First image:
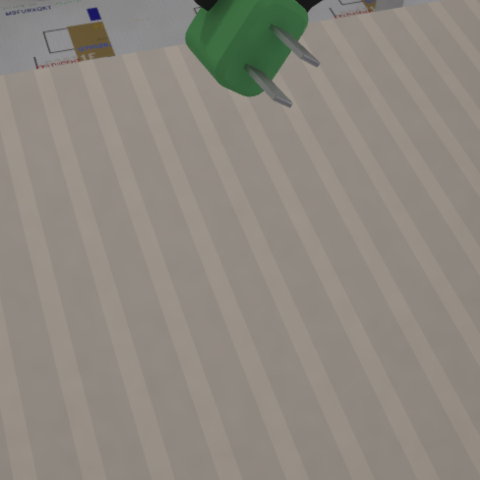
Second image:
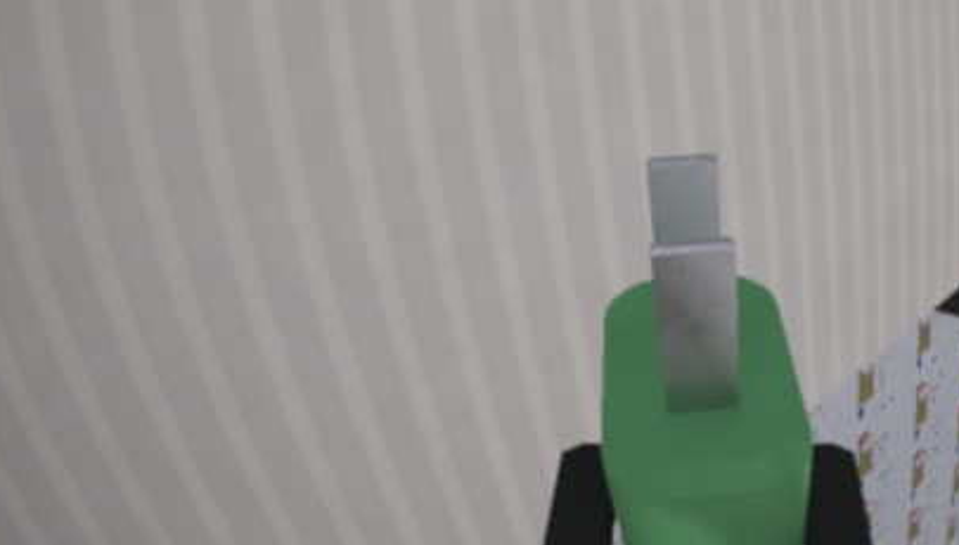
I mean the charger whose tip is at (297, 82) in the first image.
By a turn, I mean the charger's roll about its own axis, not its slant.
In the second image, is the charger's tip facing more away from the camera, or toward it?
Toward
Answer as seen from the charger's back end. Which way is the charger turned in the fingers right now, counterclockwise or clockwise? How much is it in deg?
Clockwise, 5°
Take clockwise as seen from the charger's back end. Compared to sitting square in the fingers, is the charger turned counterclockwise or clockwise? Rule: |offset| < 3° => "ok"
Clockwise
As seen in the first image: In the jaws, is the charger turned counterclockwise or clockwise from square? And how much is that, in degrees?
Counterclockwise, 5°
